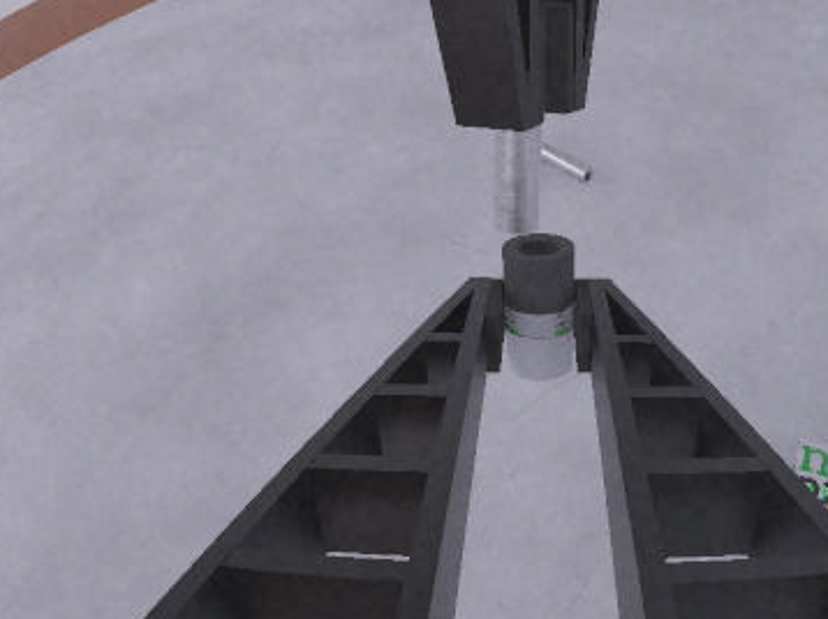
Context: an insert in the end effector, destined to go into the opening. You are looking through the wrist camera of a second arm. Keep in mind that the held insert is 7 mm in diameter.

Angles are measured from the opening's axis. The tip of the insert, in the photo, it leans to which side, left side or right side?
left
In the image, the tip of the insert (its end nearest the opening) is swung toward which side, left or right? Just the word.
left
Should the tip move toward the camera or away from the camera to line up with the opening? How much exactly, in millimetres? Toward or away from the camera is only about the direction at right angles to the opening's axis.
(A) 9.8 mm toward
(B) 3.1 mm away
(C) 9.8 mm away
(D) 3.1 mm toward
C
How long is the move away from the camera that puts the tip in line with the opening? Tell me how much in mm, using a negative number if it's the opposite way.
+9.8
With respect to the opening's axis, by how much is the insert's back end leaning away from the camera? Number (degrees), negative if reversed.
0
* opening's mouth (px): (538, 246)
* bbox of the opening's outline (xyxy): [516, 238, 560, 254]
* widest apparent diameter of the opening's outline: 43 px
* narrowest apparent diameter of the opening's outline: 16 px
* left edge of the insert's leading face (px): (493, 225)
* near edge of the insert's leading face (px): (515, 234)
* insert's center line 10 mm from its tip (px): (517, 164)
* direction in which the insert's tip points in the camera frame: [-0.04, 0.87, 0.50]
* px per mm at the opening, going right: 5.8
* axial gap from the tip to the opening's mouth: 7.4 mm
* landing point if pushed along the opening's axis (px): (517, 269)
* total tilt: 3 deg
